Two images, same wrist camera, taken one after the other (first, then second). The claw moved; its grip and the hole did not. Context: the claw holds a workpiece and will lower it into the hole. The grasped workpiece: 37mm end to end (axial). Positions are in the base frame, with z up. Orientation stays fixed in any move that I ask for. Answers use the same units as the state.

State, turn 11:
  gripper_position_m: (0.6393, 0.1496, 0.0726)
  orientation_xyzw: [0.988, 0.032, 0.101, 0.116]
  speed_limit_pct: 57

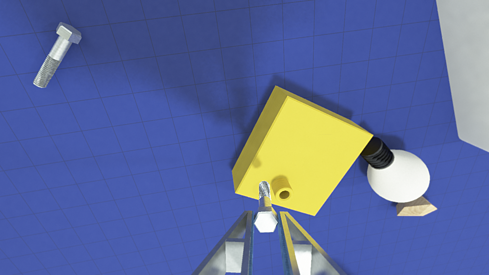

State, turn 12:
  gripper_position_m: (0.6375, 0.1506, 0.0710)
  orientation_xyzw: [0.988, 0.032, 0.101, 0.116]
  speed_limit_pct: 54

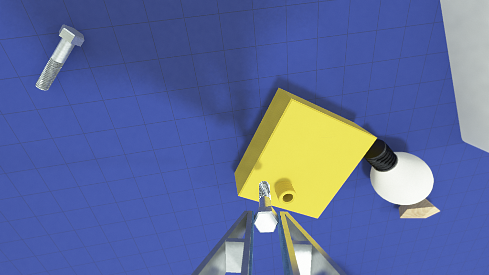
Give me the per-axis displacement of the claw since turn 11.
(-0.0018, 0.0010, -0.0016)
